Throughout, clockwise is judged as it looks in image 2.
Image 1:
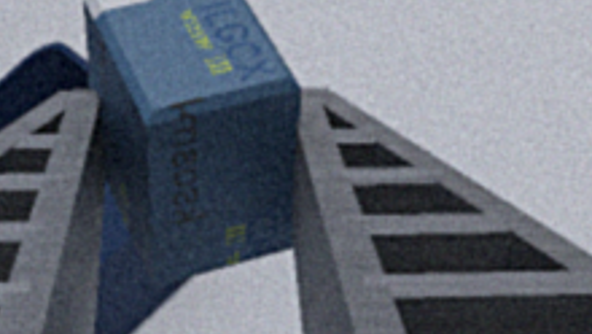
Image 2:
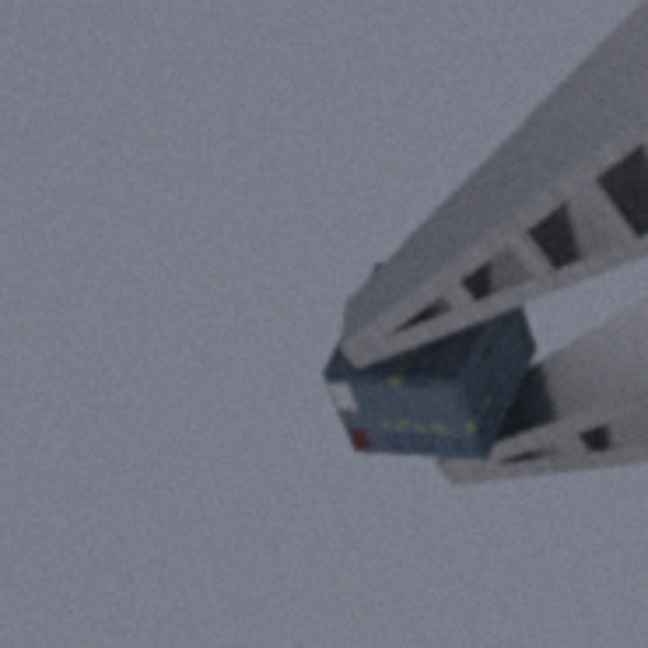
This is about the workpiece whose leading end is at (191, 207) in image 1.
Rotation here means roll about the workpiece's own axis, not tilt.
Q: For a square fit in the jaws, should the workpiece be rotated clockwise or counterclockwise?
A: counterclockwise
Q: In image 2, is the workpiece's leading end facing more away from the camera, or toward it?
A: toward
